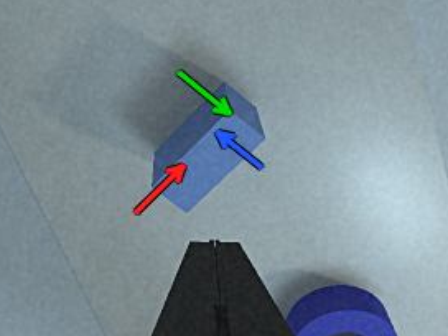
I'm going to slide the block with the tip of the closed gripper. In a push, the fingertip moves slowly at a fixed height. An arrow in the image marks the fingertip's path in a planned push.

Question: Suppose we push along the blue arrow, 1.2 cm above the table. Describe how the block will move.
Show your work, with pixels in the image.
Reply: The push goes from (260, 166) to (218, 133).
In the image, it goes mostly left.
The center of mass is at (206, 146). Projected to the push's height, it's at (205, 141).
The push's line passes above the center of mass.
Pushing left, above the center of mass, turns it counterclockwise.
Answer: It slides, and turns counterclockwise by about 35° (seen from above).
